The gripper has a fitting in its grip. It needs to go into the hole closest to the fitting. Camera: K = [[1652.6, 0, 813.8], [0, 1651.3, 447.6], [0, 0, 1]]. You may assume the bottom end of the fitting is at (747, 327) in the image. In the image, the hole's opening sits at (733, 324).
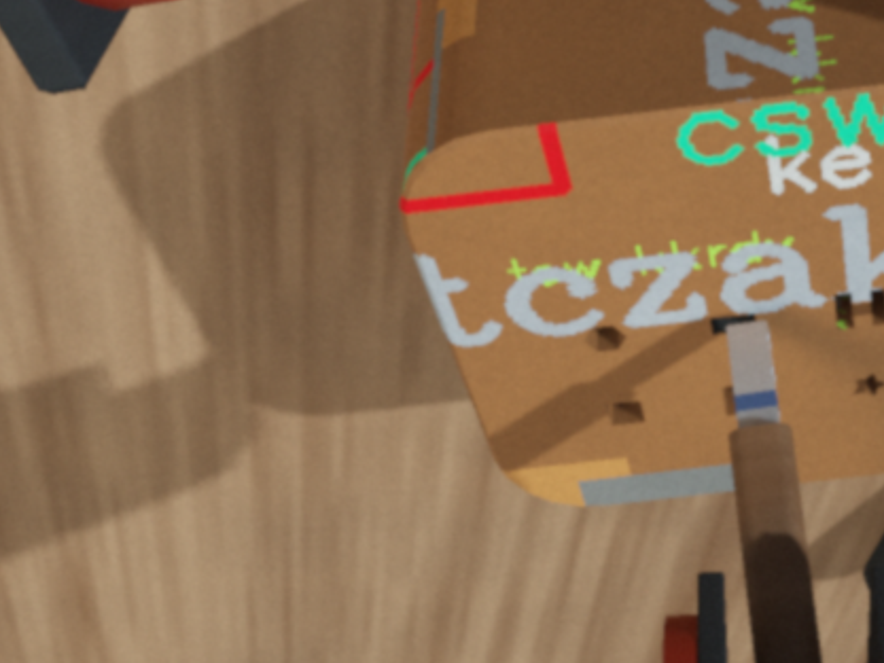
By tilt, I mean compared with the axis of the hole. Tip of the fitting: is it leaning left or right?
Left.

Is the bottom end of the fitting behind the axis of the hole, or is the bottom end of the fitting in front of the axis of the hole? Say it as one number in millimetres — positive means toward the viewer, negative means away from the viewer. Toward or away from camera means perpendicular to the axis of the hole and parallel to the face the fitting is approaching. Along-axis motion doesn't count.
2.2

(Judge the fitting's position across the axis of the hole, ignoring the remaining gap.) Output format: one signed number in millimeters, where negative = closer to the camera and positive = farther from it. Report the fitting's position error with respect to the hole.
-2.2

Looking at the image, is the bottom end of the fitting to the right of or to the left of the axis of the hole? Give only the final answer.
right

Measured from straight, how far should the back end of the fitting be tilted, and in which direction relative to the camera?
15°, toward the camera

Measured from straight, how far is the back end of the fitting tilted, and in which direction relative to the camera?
15°, away from the camera
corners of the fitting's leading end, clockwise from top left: (726, 325), (766, 319), (768, 328), (728, 334)
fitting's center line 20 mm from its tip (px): (771, 524)
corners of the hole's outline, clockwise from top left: (709, 318), (754, 313), (757, 329), (712, 334)
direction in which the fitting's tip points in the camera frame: [-0.13, -0.92, 0.37]
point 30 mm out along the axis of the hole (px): (752, 586)
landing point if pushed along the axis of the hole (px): (745, 308)
